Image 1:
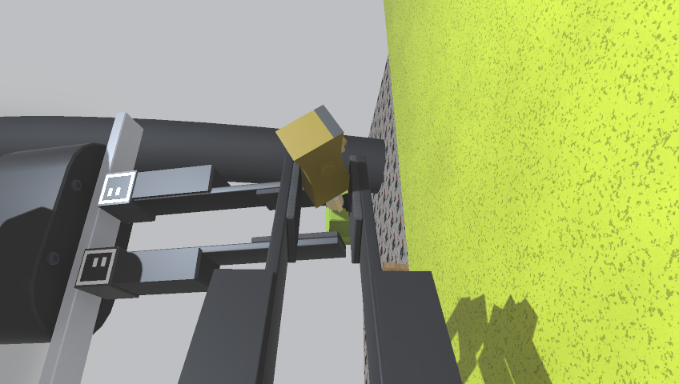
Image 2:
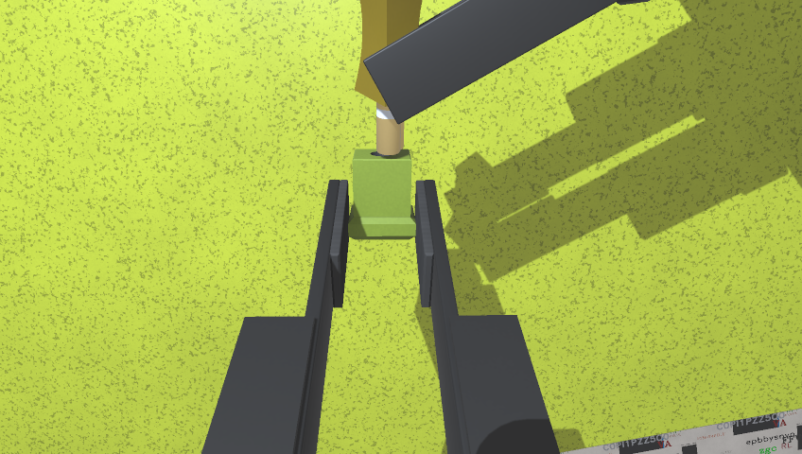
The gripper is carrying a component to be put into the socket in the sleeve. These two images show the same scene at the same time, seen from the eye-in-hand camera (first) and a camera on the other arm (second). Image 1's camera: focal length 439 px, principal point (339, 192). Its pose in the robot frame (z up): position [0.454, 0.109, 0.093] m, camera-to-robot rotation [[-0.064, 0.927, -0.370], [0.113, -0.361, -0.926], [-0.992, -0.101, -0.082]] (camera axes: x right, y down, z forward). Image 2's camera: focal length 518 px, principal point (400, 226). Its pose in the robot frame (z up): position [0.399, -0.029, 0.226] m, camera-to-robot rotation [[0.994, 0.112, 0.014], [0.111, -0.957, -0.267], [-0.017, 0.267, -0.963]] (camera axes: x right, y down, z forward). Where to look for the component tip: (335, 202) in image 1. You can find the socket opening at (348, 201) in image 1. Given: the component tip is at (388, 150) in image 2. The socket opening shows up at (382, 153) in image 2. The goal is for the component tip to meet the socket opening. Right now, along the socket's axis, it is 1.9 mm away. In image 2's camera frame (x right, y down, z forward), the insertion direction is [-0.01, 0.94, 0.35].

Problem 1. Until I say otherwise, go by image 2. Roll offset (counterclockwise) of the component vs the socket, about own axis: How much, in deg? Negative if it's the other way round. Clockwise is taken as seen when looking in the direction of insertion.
30
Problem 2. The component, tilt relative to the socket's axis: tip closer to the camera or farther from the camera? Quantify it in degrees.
farther, 11°
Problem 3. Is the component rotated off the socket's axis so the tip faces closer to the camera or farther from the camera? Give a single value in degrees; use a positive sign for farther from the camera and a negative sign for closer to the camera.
11
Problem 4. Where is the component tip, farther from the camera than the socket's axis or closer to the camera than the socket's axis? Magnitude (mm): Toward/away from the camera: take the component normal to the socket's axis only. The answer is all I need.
closer, 5 mm
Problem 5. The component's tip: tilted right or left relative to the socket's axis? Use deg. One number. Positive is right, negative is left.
0
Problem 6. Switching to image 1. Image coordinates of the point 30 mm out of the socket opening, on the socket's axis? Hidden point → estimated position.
(353, 161)
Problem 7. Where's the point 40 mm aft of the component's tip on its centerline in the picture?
(314, 146)
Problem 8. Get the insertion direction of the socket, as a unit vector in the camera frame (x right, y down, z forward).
[-0.04, 0.46, 0.89]
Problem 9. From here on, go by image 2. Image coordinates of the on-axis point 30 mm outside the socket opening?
(382, 43)
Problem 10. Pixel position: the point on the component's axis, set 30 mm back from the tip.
(389, 38)
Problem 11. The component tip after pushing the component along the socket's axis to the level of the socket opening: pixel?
(388, 157)
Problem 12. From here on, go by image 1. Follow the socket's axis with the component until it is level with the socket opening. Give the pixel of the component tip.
(335, 205)
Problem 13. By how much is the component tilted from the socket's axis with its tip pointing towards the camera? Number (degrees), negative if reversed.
-1
